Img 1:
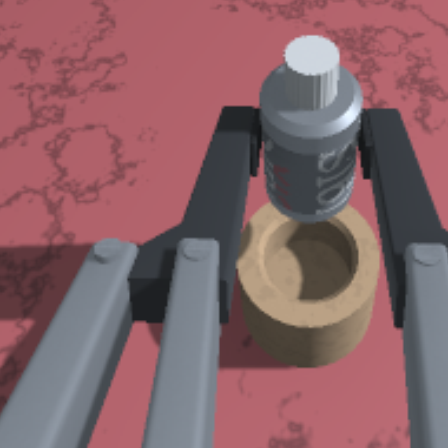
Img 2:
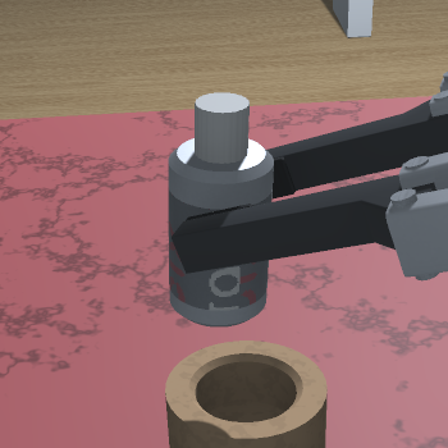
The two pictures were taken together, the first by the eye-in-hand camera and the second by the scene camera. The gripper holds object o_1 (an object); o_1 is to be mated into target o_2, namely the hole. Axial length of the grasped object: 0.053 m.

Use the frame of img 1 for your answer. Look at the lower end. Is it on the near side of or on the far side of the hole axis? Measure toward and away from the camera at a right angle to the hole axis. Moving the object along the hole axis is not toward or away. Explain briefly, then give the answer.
Img 1: lower end at [309, 185], hole at [308, 253]
Img 2: lower end at [217, 304], hole at [245, 386]
Let g be the gap along the axis, d the offset away from img 1's camera, and s the offset to the right in img 1
s ≈ -0.2 mm
In img 1 it looks 17.6 mm out along the axis: 0.48 g + 0.88 d = 17.6
In img 2 it looks 20.6 mm out along the axis: 0.8 g + 0.2 d + 0.57 s = 20.6
Solving: g = 24.2 mm, d = 6.8 mm
Answer: Far side
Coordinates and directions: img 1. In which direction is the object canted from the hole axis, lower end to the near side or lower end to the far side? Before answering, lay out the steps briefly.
If it were straight, the object would be seen about 34° from end-on
It's seen about 31° from end-on
Its top leans 34 - 31 = 3° to the near side, so its lower end points to the far side
Answer: Far side
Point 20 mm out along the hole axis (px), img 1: [309, 216]
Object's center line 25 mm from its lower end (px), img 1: [310, 132]
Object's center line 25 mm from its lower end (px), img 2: [219, 216]
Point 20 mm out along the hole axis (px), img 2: [244, 322]
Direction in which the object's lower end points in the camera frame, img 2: [0.01, 0.84, 0.54]
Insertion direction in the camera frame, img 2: [0.06, 0.85, 0.52]
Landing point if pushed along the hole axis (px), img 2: [220, 381]
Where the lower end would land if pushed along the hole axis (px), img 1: [307, 232]
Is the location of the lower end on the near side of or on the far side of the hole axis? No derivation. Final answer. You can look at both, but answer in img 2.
Far side
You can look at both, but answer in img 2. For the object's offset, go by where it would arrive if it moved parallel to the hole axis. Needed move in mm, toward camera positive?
2.2 mm
